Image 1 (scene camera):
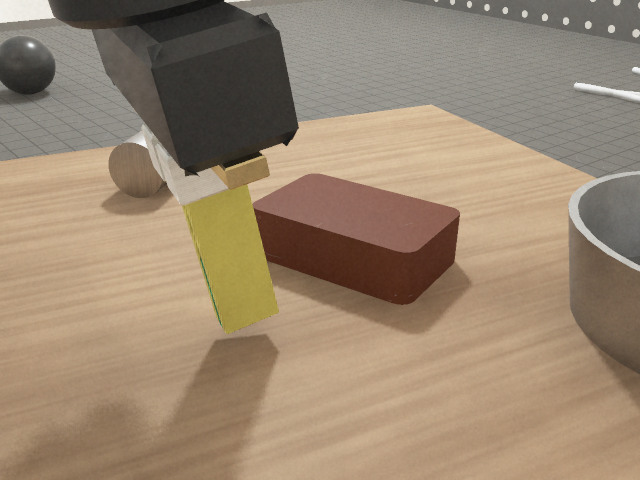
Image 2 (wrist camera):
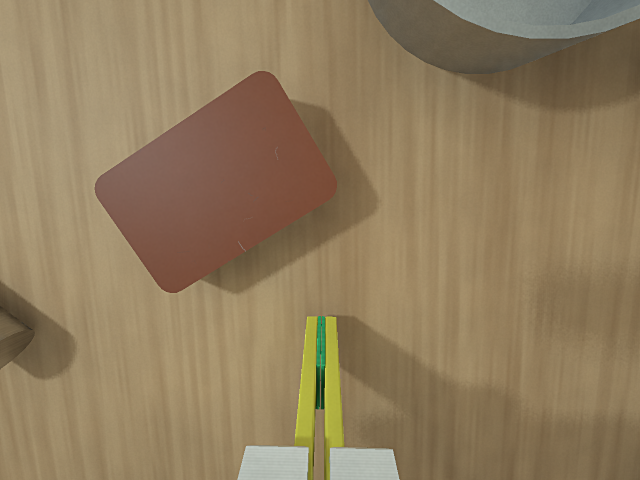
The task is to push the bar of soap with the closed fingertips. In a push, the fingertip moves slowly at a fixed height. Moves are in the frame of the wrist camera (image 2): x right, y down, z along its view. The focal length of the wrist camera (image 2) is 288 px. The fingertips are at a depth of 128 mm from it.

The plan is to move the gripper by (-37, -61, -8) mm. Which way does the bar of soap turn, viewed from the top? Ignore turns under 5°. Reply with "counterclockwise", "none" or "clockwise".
none

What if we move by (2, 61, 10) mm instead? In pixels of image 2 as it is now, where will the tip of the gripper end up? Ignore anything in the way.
(325, 455)

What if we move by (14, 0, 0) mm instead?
(352, 335)
